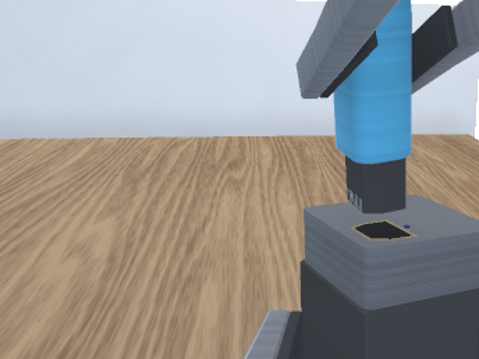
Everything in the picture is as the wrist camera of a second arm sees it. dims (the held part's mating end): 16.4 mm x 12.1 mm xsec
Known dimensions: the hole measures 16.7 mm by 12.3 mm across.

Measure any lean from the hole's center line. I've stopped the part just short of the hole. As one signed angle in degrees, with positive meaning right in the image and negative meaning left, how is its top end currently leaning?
-1.8°
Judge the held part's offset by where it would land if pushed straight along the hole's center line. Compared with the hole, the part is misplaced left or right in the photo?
Left
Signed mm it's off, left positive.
2.0 mm
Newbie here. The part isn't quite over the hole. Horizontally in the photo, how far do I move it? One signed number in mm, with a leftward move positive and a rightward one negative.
-2.0 mm
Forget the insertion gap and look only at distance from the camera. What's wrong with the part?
Too close to the camera.
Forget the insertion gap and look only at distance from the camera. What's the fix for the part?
Move it away from the camera.
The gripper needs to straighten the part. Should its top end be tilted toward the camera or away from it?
away
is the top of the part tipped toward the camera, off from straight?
yes
